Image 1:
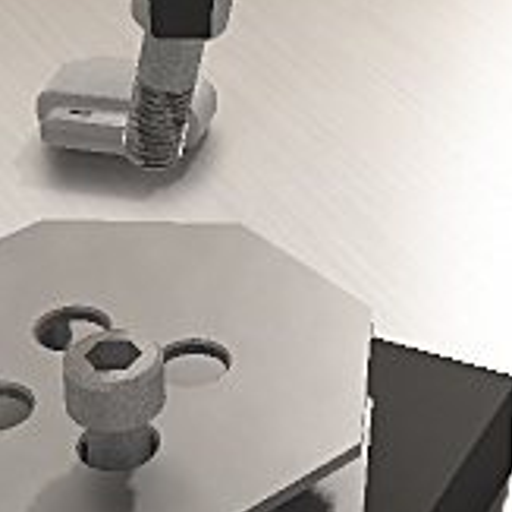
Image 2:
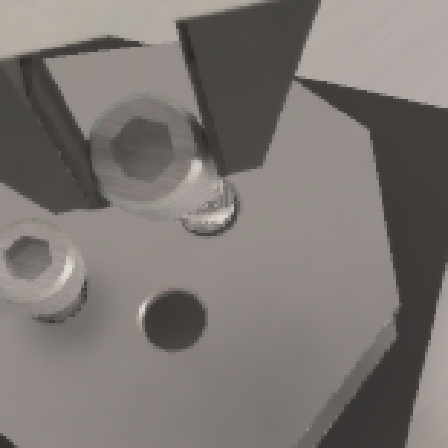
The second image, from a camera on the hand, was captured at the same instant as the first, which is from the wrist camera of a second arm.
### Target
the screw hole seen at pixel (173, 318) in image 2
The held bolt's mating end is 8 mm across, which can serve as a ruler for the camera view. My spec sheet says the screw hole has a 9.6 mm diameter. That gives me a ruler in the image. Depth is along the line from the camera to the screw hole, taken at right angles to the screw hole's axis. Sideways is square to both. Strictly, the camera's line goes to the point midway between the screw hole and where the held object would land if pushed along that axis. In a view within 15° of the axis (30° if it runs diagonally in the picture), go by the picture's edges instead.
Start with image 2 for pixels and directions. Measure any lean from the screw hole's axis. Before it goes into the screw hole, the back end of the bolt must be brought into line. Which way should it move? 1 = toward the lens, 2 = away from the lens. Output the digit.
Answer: 2
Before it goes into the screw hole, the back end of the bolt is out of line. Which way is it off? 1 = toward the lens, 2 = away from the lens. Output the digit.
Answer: 1
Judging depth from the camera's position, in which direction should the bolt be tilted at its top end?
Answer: Away from the camera's position
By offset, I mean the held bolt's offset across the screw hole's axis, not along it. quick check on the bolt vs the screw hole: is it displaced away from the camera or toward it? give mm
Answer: away from the camera, 3 mm
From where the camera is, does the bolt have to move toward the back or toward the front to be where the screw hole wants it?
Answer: front
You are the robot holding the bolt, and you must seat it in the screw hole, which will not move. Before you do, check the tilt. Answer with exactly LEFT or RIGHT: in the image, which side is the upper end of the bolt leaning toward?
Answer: LEFT
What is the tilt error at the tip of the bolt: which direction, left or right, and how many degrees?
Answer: Right, 9°
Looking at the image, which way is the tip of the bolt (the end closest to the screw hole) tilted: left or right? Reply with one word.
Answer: right
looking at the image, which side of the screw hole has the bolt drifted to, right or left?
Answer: right
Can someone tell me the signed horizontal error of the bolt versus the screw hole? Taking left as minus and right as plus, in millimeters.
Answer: +10 mm
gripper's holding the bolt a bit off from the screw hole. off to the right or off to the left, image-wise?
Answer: to the right
